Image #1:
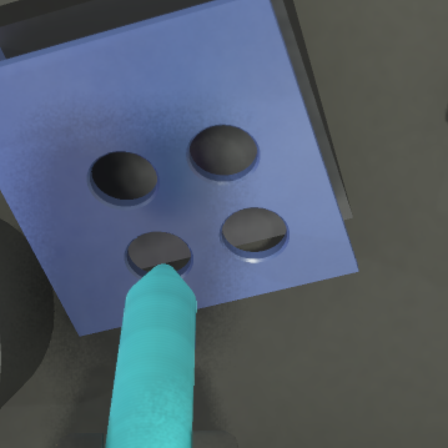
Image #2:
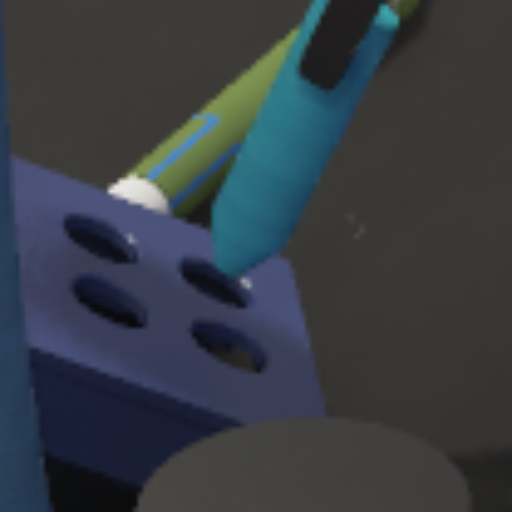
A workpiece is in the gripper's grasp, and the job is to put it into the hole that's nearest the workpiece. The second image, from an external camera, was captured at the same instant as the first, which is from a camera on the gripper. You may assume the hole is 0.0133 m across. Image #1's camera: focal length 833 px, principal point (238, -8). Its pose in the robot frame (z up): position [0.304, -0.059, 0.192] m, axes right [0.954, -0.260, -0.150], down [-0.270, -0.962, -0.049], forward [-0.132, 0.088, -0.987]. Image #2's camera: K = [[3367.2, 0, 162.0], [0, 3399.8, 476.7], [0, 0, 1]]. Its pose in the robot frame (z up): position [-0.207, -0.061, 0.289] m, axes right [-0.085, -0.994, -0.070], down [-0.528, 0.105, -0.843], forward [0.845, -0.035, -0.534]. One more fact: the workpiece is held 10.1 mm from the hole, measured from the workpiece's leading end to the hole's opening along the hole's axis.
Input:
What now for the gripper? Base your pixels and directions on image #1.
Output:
Move the workpiece 1.3 mm to the left and 6.0 mm further from the camera. Then guide it straight in.
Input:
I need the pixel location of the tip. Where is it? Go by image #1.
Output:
(163, 273)
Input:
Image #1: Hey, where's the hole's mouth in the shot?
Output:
(158, 258)
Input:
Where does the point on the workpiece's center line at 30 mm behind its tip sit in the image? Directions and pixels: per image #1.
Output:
(151, 408)
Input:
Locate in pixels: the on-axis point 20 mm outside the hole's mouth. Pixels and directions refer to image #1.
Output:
(148, 336)
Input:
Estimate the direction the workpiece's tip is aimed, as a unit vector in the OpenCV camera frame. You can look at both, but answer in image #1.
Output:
[-0.02, -0.41, 0.91]
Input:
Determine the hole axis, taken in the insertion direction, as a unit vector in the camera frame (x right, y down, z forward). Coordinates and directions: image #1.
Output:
[0.01, -0.42, 0.91]
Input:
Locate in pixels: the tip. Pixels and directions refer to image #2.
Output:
(227, 269)
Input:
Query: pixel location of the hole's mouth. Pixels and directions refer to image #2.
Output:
(230, 344)
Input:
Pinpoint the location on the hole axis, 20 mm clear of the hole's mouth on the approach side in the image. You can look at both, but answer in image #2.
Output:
(285, 239)
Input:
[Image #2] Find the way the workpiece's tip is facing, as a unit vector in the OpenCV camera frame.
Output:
[-0.41, 0.80, 0.43]
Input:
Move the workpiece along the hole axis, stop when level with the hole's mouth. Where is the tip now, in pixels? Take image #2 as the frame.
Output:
(199, 322)
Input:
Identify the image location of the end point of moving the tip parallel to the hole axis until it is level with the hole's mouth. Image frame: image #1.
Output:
(168, 236)
